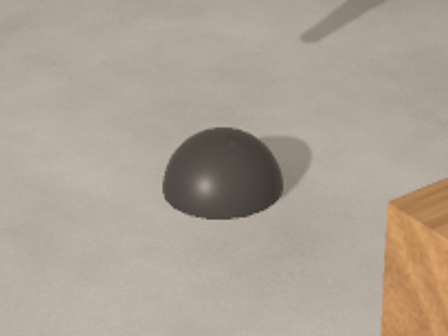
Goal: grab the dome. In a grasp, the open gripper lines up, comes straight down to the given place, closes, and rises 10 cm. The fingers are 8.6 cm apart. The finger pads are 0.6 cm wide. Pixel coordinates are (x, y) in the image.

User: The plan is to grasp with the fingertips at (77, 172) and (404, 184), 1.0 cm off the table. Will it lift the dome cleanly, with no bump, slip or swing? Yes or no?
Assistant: No
